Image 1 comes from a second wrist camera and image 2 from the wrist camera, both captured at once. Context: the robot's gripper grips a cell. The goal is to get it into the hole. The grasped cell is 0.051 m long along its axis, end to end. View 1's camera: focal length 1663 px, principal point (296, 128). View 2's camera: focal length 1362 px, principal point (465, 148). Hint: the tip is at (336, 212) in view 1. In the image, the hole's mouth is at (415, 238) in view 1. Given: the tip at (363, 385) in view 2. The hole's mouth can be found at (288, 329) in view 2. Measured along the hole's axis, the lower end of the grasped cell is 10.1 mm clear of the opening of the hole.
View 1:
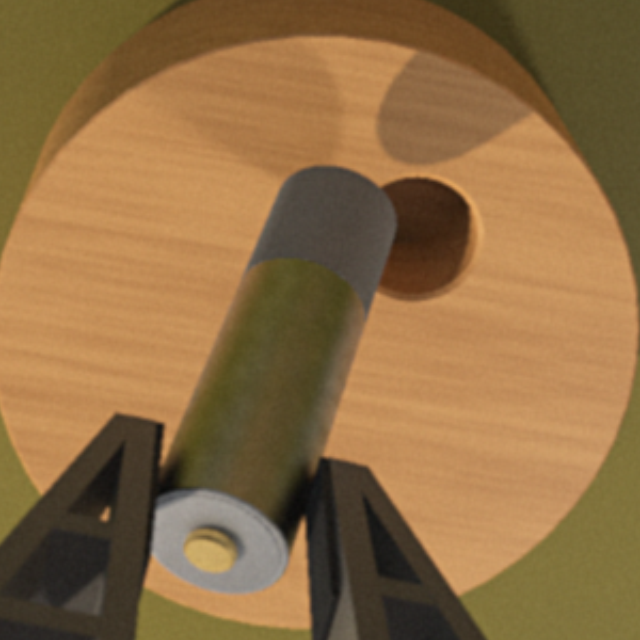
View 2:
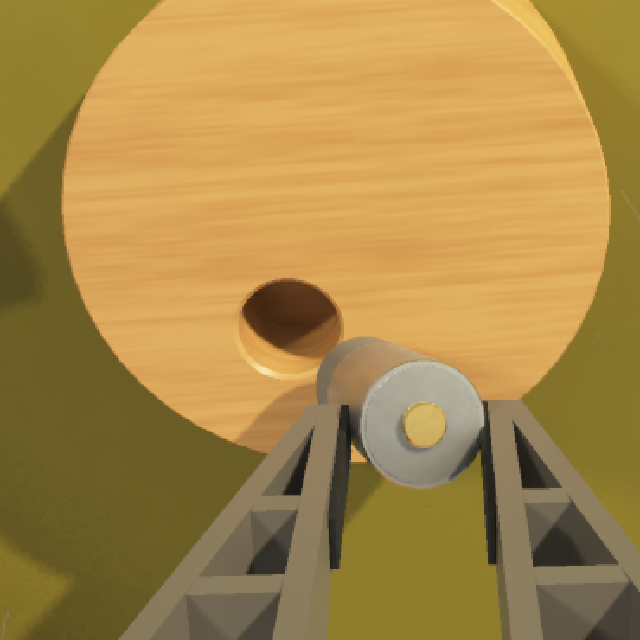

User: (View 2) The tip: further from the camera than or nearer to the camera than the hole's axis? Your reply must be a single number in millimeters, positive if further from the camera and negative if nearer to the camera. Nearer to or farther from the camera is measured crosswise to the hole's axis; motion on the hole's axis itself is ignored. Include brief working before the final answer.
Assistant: View 2: tip at (363, 385), hole at (288, 329)
View 1: tip at (336, 212), hole at (415, 238)
Let g be the gap along the axis, d the offset away from view 2's camera, and s the offset to the right in view 2
s ≈ 12.3 mm
In view 2 it looks 5.6 mm out along the axis: 0.43 g + 0.9 d - 0.06 s = 5.6
In view 1 it looks -5.1 mm out along the axis: 0.37 g - 0.71 d - 0.59 s = -5.1
Solving: g = 10.1 mm, d = 2.2 mm
=> 2.2
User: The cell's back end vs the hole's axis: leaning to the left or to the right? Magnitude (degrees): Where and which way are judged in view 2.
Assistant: 6 degrees right
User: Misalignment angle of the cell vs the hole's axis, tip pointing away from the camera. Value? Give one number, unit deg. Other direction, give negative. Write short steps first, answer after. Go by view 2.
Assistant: Tip at (363, 385)
50 mm back along its center line: (423, 424)
If it were straight, that would be at (343, 594)
The difference has a component of 157.2 px nearer to the camera
At about 7.91 px/mm, that's 157.2 / 7.91 = 19.9 mm
Its back end leans asin(19.9 / 50) = 23° that way, so its tip points further from the camera
=> 23
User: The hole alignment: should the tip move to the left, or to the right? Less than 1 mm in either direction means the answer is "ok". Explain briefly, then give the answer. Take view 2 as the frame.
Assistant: Tip at (363, 385), hole at (288, 329)
Gap along the axis ≈ 10.1 mm
Pushed straight in, it lands at (366, 354)
Its miss has a component of 80.9 px to the right
Scale that way ≈ 6.56 px/mm
Offset = 80.9 / 6.56 = 12.3 mm
=> Left
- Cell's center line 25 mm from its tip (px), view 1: (281, 360)
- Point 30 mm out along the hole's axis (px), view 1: (442, 341)
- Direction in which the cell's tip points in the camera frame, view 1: [0.25, -0.57, 0.78]
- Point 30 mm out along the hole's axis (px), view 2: (266, 427)
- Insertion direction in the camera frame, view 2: [-0.03, -0.30, 0.95]
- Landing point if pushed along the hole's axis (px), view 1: (332, 183)
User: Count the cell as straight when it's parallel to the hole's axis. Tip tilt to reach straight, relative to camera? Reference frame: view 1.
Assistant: 15° away from the camera.
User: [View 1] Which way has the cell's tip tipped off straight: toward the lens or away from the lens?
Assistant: Toward the lens, by 15°.
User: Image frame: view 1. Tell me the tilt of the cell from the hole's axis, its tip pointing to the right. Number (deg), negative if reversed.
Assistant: 19
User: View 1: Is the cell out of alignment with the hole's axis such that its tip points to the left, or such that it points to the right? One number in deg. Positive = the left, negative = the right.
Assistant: -19
